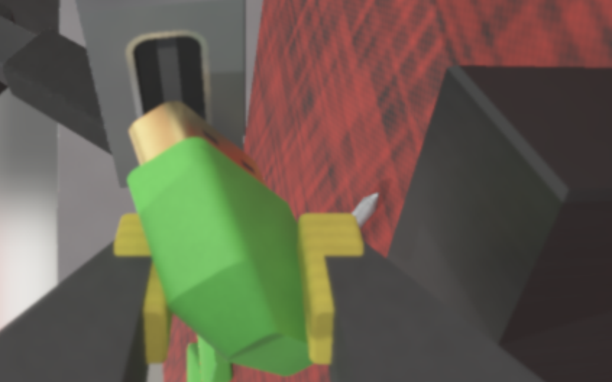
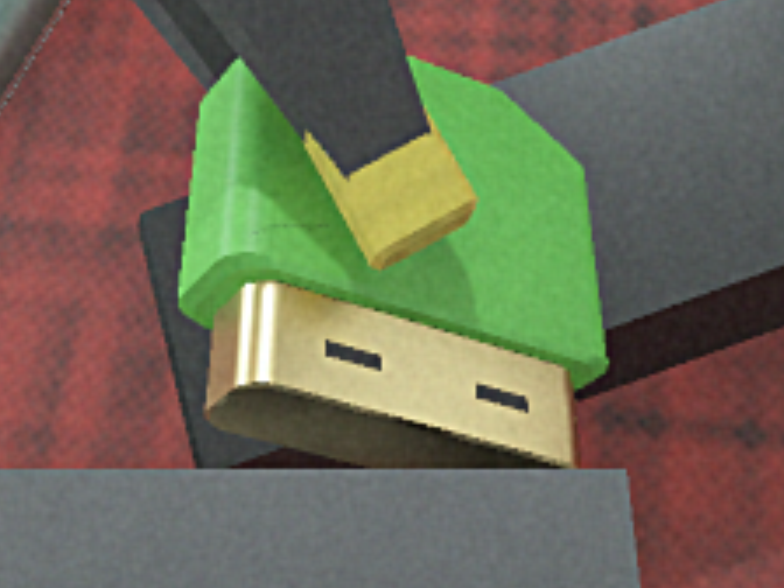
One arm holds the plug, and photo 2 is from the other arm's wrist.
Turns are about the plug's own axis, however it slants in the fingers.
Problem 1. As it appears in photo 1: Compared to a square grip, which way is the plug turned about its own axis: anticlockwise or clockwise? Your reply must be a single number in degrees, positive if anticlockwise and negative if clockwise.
27
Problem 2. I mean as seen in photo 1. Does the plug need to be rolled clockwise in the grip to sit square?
yes
